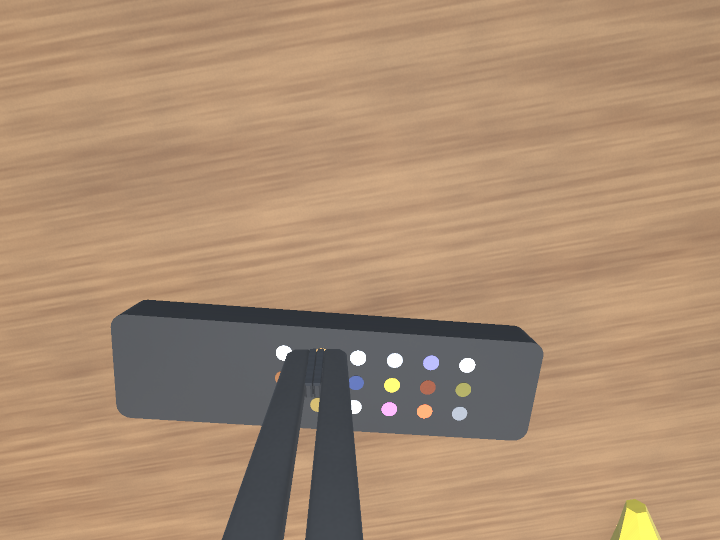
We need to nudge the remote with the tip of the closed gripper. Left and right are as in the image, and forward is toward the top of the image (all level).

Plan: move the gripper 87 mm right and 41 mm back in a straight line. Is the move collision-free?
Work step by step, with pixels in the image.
Path of the gripper's tip: (317, 354) to (606, 476)
Height above the table: 77 mm to 77 mm
Nothing is in the way.
Answer: Yes
